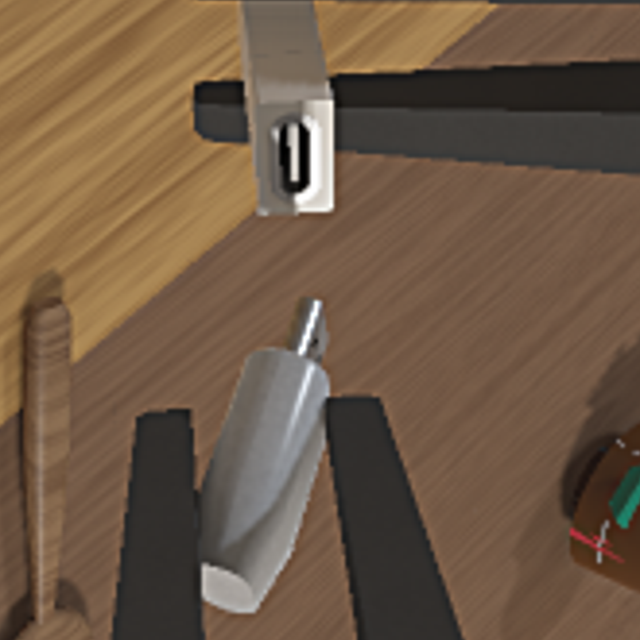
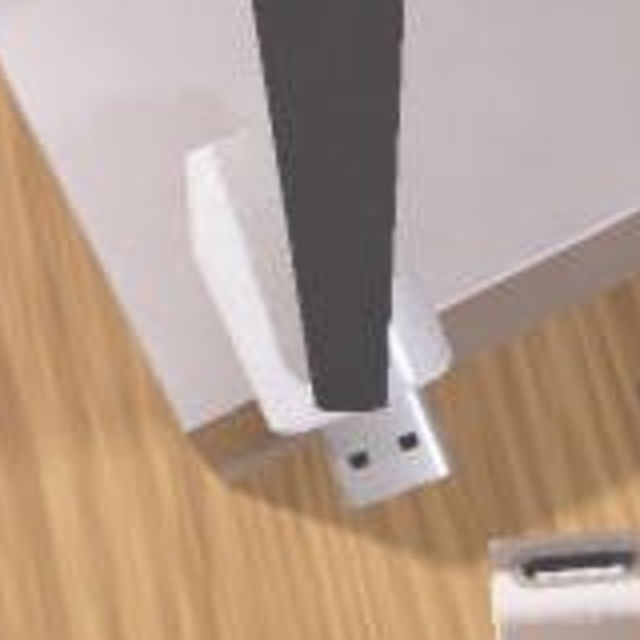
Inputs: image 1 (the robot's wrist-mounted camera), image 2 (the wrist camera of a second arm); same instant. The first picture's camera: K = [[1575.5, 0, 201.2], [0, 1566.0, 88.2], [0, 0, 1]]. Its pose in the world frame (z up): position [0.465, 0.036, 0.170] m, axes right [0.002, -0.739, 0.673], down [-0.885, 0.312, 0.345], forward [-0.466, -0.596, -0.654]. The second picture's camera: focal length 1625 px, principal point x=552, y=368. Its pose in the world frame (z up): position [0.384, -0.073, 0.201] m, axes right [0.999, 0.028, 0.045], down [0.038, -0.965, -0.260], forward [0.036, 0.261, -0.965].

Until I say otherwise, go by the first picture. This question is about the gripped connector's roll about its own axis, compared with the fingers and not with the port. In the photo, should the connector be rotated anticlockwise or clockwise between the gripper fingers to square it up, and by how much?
It should be rotated 5° clockwise between the fingers.

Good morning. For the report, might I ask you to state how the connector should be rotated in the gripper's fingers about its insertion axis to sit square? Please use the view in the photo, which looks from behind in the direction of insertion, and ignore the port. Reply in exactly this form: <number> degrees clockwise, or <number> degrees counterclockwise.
5 degrees clockwise

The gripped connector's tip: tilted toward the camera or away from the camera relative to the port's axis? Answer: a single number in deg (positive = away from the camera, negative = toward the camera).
-16

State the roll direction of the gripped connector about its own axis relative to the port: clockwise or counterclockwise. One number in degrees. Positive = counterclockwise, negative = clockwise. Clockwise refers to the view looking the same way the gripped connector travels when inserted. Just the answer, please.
2

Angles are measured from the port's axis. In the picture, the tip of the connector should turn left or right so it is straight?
left

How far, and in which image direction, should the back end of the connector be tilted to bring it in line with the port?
23° to the right

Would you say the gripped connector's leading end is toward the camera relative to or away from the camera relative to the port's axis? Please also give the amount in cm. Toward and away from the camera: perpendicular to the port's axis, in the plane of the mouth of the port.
away, 1.2 cm

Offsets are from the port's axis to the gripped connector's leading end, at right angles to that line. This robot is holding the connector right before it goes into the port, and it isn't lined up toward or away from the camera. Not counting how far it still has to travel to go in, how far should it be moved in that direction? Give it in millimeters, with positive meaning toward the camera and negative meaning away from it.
+12 mm
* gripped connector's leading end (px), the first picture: x=313, y=319
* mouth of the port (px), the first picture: x=294, y=158
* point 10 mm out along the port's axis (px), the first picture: x=305, y=226
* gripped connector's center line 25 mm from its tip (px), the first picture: x=229, y=571
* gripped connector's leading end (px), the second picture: x=403, y=489
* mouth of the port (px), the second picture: x=579, y=564
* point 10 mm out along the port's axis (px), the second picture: x=573, y=457
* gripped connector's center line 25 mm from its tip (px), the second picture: x=260, y=152
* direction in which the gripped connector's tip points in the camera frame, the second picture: [0.36, 0.91, 0.21]
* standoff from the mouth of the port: 0.9 cm
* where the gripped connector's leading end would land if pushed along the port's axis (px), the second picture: x=416, y=585
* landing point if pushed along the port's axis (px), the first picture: x=304, y=256
